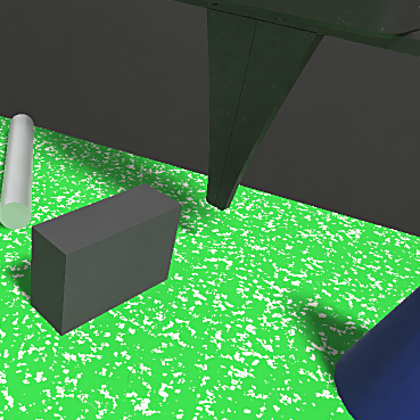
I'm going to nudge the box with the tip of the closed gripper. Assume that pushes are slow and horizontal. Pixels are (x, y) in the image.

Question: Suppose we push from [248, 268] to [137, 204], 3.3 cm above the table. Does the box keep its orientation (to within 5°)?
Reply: No.

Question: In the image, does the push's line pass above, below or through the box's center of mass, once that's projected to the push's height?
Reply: Above it

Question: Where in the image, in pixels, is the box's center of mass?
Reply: [105, 255]

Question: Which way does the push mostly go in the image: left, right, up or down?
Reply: left
